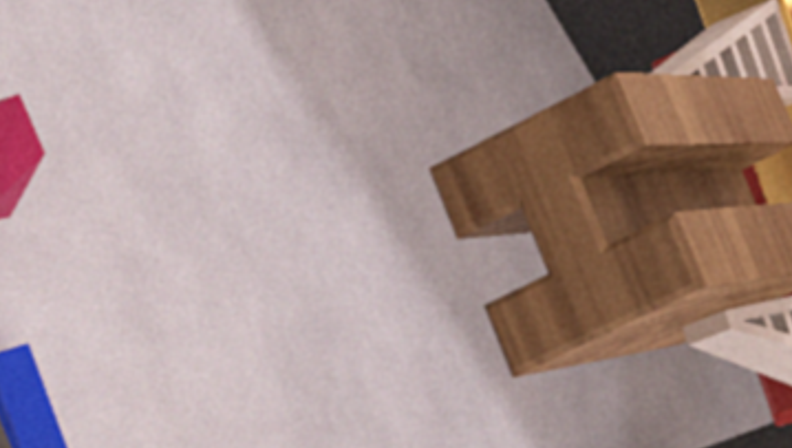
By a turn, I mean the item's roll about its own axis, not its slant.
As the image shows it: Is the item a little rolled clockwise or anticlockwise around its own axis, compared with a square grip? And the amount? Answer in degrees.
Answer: Anticlockwise, 4°

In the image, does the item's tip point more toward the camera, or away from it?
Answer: Toward
